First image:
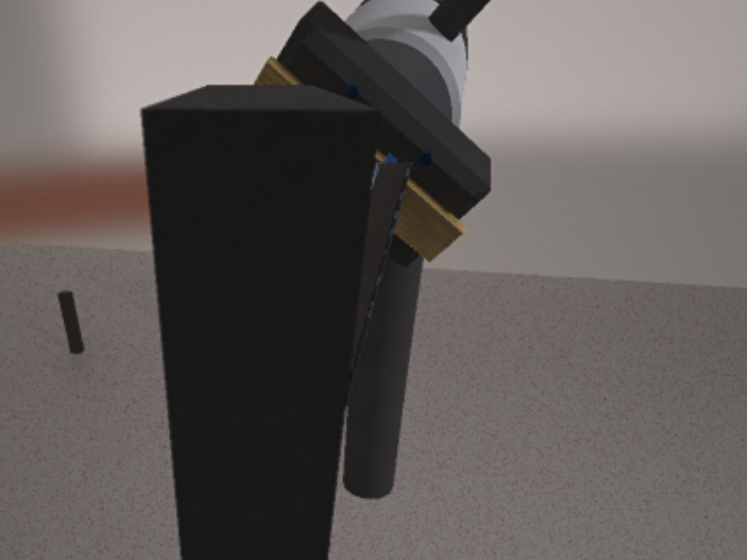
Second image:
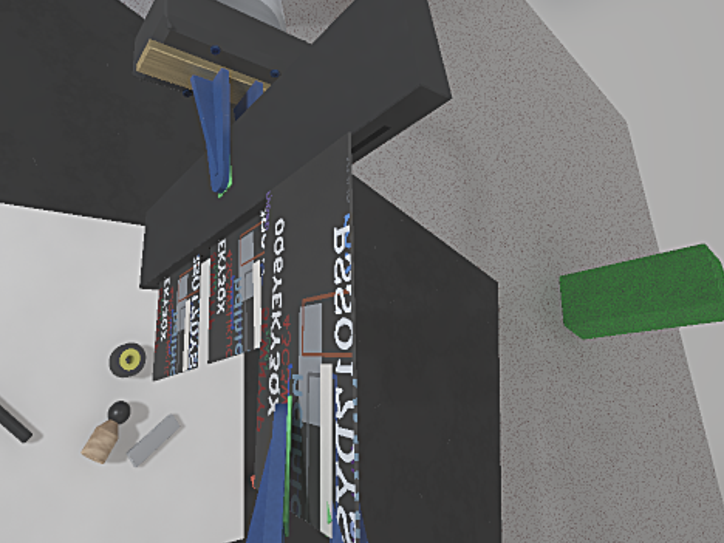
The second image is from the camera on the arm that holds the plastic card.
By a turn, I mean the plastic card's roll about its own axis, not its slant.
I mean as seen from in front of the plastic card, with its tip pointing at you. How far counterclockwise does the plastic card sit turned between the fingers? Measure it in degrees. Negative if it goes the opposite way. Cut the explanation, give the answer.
26
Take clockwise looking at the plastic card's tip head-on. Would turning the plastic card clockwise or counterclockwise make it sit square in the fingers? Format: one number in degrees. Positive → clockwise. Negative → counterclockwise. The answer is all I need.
26
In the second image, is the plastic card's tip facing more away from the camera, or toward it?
Away
